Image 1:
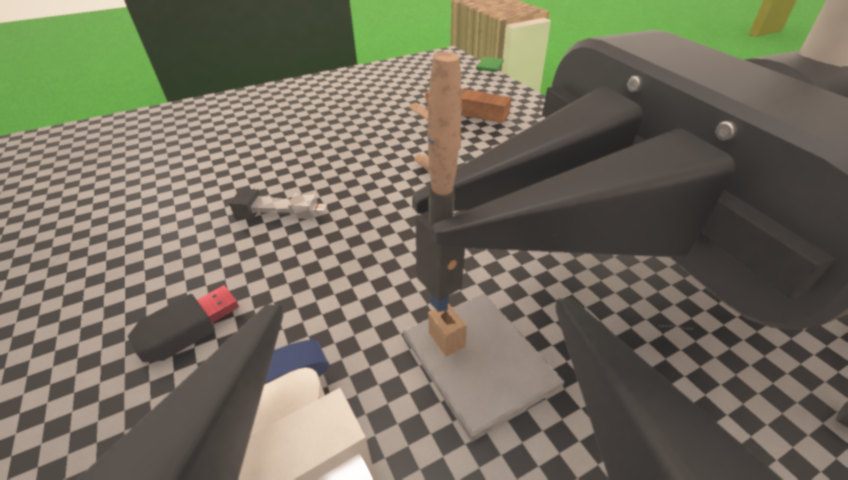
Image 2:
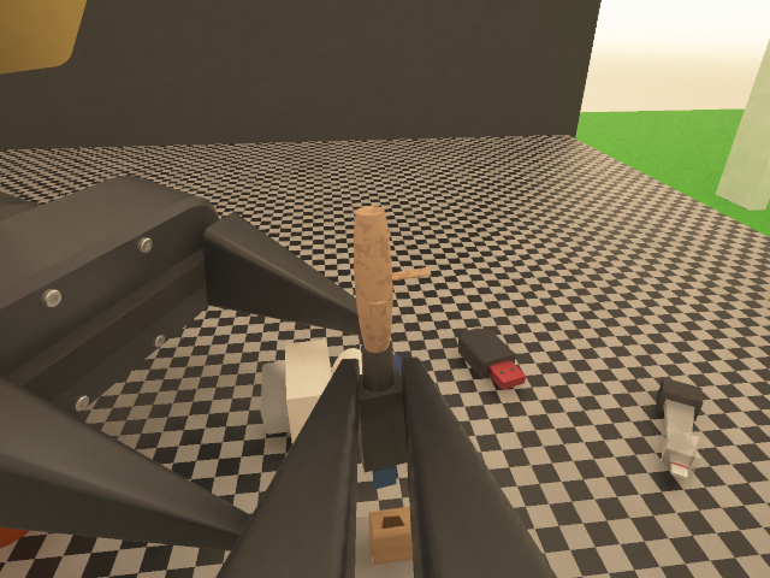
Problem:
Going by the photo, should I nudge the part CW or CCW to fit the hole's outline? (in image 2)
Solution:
Nudge it 5.9° CW.
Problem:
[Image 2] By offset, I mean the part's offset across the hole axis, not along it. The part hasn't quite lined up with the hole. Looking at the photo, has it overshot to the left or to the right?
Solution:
It has overshot to the left.
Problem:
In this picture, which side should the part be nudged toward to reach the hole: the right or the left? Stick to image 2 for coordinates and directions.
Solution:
It should be nudged toward the right.
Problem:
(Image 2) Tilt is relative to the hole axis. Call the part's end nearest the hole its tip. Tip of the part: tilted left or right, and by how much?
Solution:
Right by 1.9°
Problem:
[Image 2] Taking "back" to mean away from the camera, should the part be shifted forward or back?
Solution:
forward
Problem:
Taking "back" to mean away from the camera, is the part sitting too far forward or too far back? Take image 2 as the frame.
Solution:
too far back
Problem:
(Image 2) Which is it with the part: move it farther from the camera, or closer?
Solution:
Move it closer to the camera, 4.4 mm.
